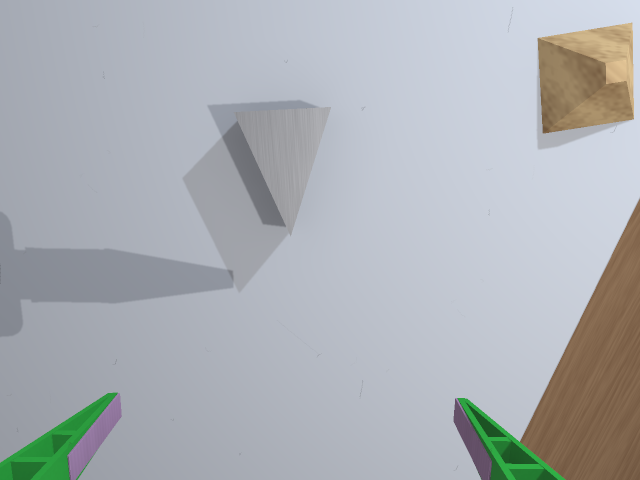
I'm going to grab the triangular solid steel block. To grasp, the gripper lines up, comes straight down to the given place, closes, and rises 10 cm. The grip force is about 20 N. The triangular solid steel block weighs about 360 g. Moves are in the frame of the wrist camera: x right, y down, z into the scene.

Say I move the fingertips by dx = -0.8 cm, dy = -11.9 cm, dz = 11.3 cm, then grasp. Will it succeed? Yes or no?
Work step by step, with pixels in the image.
Open fingertips: [193, 122] and [381, 126]
Their height above the table: 0.5 cm
Way in: clear.
The fingers overlap it by 2.2 cm from their tips.
Width at the pads: 4.8 cm
Once gripped, the pads press on it about 20° from head-on.
Weight: about 360 g
Center of mass: [287, 153], 1.6 cm horizontally from the middle of where it's gripped
The pads can hold that.
Answer: Yes
